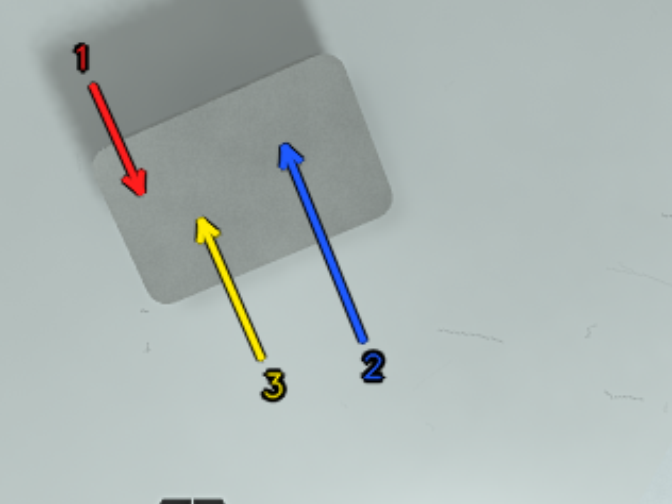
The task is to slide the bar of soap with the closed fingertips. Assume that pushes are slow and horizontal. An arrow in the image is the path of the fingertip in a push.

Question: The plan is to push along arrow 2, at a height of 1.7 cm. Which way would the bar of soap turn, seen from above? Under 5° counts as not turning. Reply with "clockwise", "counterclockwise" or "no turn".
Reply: counterclockwise
